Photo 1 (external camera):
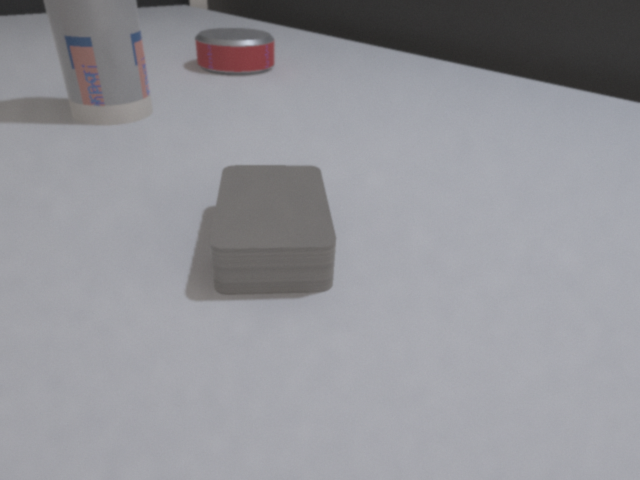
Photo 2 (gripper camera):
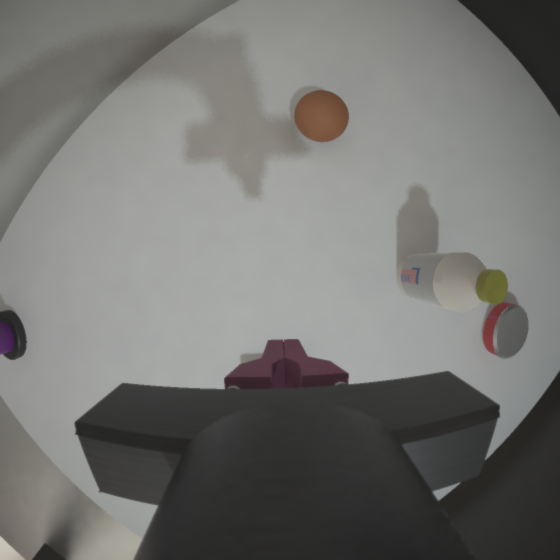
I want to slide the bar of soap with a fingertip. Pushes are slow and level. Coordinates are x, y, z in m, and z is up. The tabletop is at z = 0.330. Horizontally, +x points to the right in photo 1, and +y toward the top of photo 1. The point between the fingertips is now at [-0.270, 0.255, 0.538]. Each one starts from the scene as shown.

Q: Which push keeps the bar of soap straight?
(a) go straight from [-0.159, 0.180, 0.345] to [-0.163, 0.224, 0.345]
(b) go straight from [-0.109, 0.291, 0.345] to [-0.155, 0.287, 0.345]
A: (a)

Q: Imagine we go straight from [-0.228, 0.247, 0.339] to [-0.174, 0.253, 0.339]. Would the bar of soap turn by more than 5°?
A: No.

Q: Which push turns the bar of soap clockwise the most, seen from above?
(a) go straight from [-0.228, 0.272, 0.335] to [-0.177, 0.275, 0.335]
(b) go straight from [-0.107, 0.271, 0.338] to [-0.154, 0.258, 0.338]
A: (a)

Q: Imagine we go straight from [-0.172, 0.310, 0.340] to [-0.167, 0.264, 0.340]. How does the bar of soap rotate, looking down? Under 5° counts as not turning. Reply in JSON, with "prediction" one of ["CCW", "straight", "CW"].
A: {"prediction": "straight"}

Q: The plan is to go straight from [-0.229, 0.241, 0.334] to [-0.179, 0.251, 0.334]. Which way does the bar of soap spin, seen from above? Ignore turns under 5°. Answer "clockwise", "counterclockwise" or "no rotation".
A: no rotation

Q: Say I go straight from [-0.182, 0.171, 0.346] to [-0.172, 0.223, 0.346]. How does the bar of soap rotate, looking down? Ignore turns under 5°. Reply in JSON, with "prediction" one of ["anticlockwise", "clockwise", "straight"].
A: {"prediction": "straight"}

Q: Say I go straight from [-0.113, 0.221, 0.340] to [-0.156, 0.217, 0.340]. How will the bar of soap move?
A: It slides, and turns clockwise by about 25° (seen from above).

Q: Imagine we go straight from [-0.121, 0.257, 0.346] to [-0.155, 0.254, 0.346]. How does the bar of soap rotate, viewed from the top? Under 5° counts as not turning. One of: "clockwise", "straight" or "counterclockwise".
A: straight

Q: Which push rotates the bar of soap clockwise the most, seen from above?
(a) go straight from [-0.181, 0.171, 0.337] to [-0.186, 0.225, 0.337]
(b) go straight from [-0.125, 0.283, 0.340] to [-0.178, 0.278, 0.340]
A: (a)
